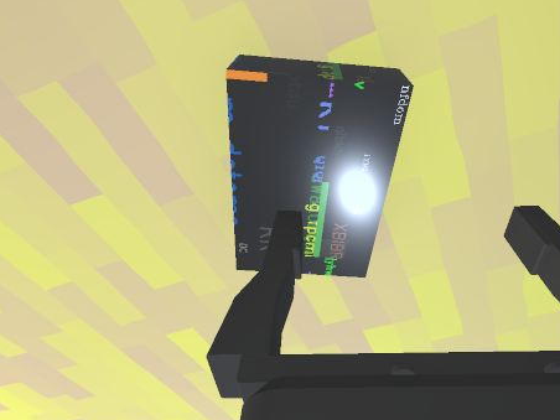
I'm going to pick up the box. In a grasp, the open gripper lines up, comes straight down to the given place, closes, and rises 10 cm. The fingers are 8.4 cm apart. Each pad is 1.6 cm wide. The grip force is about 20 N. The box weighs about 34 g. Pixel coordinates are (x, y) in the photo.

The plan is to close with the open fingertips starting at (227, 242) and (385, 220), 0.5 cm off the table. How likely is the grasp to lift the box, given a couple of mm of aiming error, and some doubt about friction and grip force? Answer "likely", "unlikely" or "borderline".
likely
